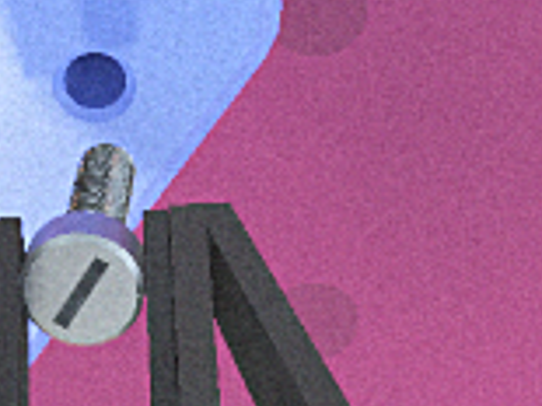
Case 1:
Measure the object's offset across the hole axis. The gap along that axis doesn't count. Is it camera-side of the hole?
No.
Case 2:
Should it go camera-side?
Yes.
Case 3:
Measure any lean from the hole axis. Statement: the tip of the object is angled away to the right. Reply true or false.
true
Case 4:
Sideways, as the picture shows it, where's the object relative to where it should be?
Too far right
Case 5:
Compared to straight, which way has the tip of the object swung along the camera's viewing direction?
Away from the camera
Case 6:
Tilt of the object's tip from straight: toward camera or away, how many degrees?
Away, 5°
